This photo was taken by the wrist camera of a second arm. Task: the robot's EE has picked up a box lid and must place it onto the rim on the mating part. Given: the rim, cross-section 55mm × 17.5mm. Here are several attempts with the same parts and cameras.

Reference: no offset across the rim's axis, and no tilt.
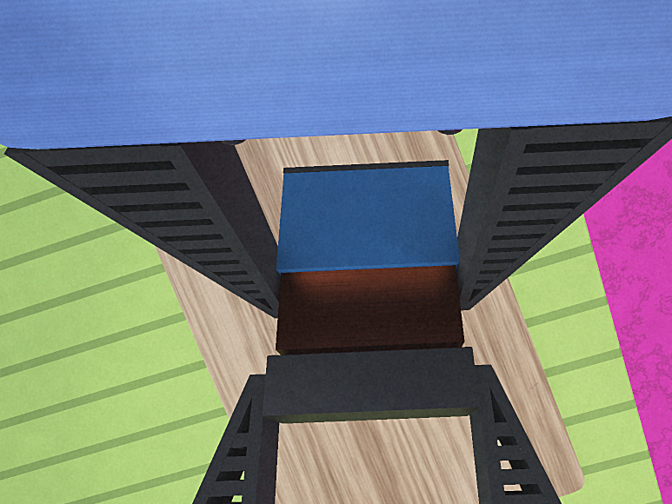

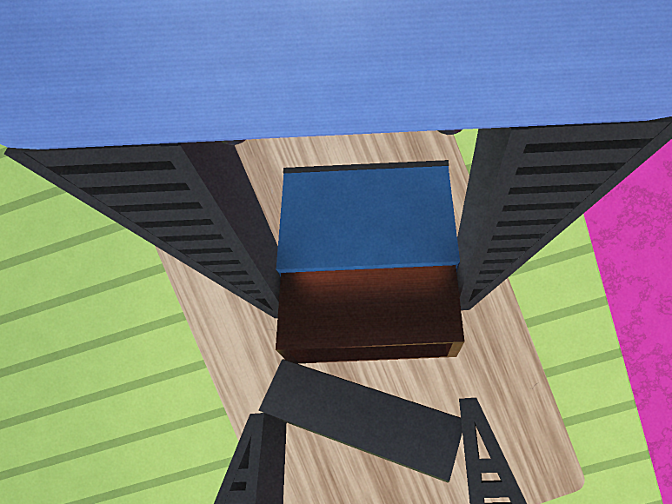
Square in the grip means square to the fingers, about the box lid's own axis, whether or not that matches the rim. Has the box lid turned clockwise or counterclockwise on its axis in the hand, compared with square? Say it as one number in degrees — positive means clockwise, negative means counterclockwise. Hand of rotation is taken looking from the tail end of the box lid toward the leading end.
+7
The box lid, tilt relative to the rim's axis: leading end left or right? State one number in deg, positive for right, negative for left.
+21

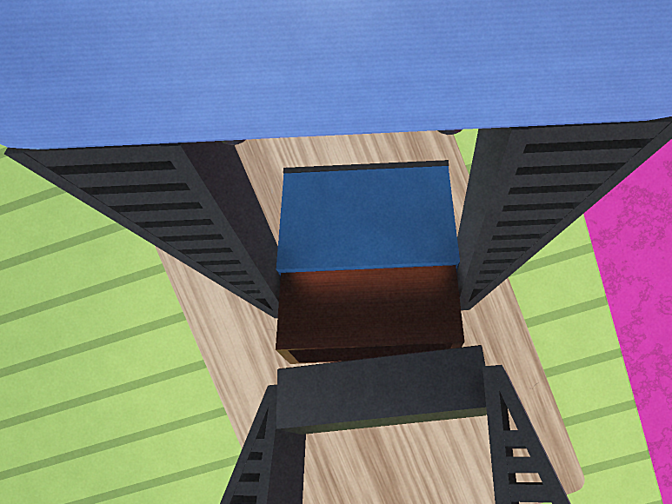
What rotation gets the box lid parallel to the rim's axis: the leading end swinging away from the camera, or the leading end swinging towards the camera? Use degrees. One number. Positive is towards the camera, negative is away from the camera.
0
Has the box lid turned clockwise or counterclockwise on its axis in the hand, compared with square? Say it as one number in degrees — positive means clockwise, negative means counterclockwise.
+14
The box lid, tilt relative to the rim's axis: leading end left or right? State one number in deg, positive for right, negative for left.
-3

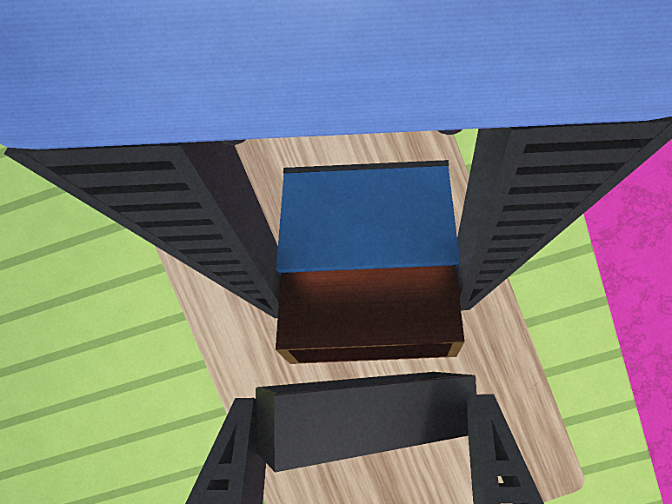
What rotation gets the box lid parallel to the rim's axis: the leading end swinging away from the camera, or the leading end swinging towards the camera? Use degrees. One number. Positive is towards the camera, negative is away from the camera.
-17
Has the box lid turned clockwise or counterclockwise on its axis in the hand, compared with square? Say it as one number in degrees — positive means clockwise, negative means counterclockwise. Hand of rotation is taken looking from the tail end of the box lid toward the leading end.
+30
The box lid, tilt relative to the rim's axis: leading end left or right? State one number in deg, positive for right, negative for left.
-1

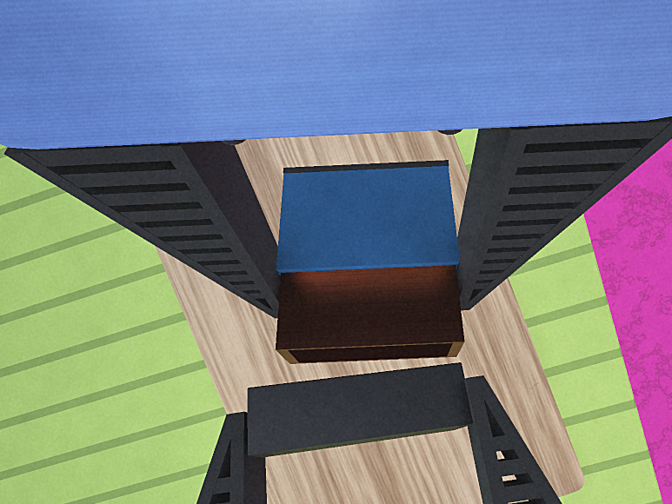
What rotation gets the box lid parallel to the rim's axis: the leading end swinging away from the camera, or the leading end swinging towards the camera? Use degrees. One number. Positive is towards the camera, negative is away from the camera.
-1
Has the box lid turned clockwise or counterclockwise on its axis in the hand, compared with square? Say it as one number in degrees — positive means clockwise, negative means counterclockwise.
+9
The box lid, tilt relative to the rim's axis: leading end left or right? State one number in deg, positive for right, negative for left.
-6

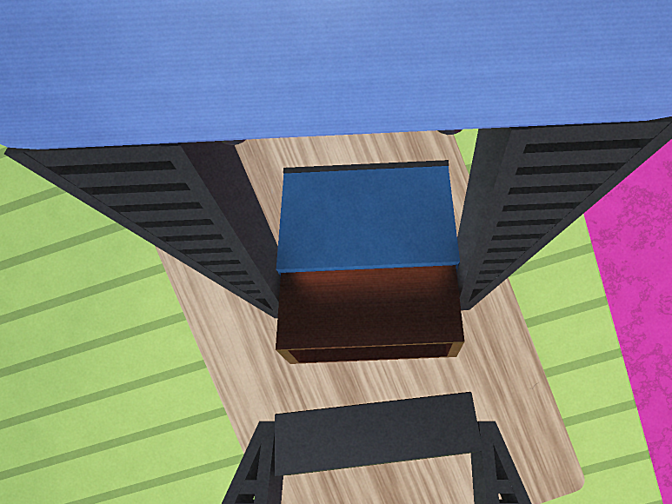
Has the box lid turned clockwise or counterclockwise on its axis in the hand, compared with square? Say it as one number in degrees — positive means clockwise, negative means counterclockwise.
0
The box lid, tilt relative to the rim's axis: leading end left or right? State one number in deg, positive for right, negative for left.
-4

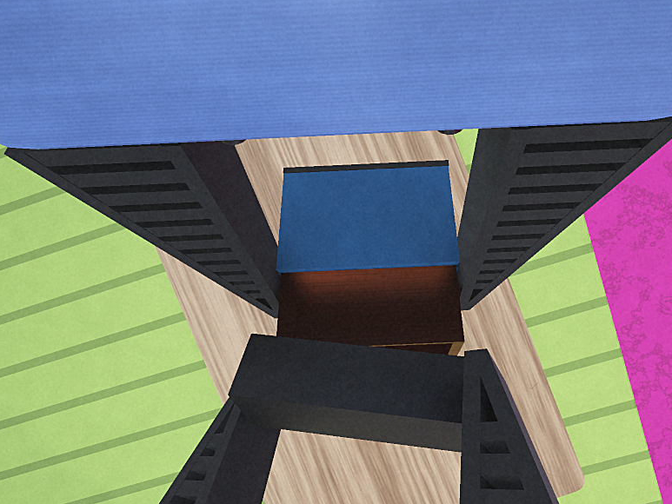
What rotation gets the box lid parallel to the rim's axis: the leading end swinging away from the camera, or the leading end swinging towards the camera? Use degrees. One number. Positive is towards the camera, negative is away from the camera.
+13
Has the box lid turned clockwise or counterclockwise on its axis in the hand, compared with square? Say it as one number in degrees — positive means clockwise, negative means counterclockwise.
+26
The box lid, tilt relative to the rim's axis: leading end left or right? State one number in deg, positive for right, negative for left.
+10

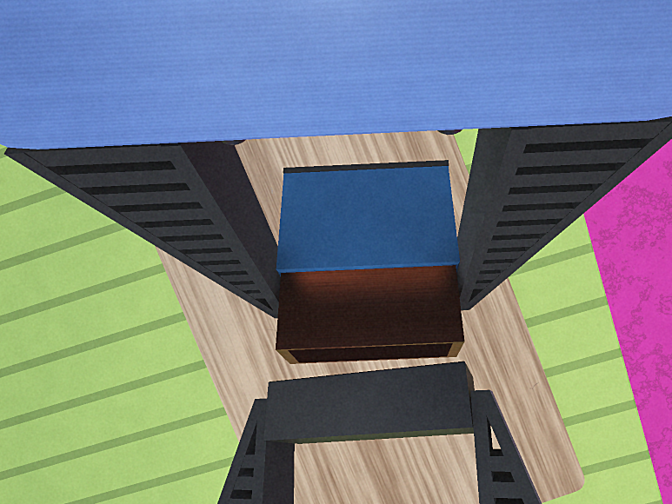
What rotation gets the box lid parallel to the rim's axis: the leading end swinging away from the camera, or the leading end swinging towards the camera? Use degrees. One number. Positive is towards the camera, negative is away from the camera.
0
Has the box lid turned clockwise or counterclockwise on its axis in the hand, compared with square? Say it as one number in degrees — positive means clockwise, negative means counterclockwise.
0
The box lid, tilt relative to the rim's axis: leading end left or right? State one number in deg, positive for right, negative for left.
0
